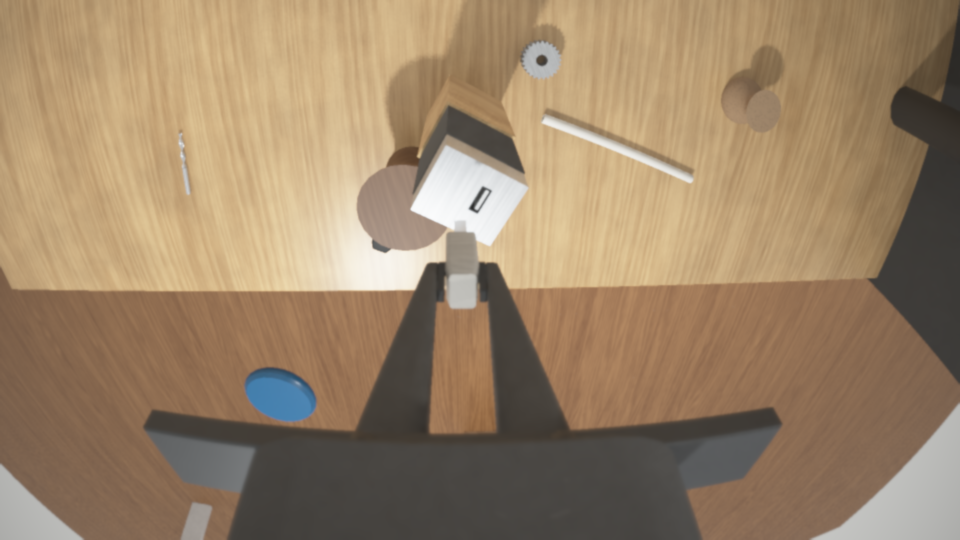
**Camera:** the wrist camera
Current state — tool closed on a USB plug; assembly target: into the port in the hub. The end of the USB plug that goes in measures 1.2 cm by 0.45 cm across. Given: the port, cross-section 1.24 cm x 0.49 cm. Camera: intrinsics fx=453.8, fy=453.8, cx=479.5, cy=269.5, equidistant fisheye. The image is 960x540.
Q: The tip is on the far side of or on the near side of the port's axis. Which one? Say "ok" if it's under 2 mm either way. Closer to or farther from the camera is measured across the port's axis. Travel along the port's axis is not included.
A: far side
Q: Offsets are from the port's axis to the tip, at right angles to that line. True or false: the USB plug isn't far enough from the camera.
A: False
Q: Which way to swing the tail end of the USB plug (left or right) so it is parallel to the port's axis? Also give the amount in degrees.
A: 1 degree left
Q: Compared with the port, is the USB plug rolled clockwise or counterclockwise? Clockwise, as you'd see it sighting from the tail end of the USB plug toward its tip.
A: counterclockwise
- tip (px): [460, 234]
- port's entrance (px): [480, 200]
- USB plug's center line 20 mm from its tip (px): [461, 264]
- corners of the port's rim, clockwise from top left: [482, 185], [492, 190], [477, 214], [467, 209]
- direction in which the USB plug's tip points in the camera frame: [-0.06, -0.57, 0.82]
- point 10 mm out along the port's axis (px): [481, 211]
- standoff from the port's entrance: 2.26 cm
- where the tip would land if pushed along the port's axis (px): [459, 206]
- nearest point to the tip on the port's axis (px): [482, 226]
